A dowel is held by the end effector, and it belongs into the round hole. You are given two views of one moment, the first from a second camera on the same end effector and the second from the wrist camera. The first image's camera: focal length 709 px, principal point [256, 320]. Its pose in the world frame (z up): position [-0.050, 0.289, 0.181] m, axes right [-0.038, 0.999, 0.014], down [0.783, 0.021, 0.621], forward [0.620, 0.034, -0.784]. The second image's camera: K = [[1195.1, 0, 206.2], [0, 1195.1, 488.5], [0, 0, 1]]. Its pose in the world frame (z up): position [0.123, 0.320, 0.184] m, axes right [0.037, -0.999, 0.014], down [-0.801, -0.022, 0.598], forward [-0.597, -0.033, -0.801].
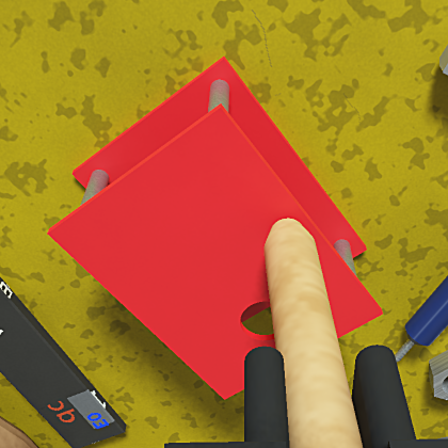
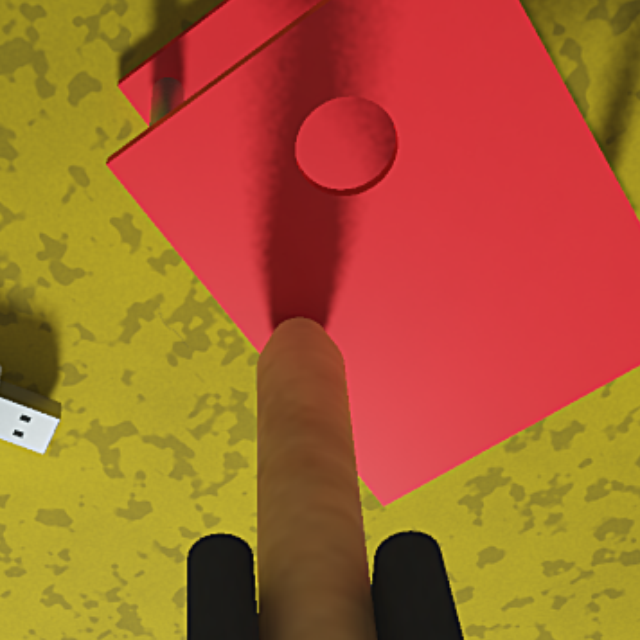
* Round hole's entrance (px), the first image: [265, 321]
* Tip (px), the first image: [286, 233]
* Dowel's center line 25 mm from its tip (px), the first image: [297, 294]
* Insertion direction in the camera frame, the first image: [-0.01, -0.62, 0.78]
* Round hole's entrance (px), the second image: [346, 147]
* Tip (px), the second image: [298, 342]
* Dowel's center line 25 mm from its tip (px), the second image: [305, 442]
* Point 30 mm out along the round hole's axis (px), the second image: [376, 248]
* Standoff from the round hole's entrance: 1 mm
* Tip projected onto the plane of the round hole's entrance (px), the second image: [298, 338]
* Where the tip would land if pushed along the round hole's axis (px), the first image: [286, 230]
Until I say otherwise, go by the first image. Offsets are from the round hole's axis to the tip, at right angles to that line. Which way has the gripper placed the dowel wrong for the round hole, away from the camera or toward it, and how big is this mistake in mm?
Toward the camera, 28 mm.
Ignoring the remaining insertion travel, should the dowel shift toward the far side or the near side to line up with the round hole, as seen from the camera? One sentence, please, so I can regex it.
It should shift toward the far side.
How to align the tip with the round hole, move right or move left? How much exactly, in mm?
7 mm left
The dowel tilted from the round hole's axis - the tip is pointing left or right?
Left
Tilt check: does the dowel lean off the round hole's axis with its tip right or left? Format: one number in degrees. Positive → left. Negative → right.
2.6
